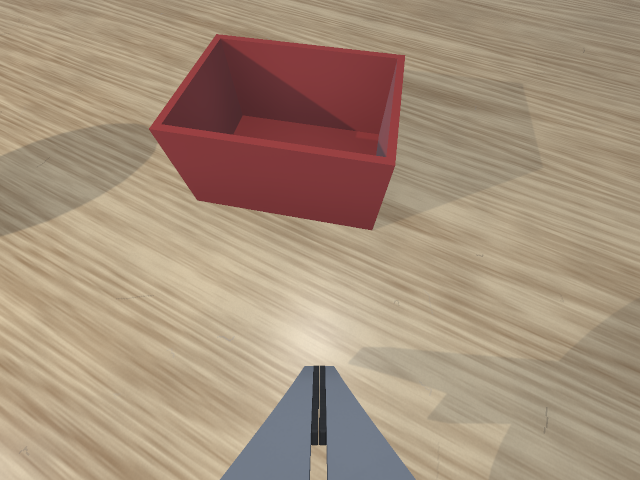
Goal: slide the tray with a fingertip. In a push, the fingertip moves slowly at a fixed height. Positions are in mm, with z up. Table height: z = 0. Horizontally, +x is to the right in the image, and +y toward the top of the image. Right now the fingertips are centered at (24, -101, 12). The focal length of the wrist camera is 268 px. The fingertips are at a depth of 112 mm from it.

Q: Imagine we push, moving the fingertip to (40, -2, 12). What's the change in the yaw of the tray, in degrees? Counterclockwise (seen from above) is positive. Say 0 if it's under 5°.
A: 15
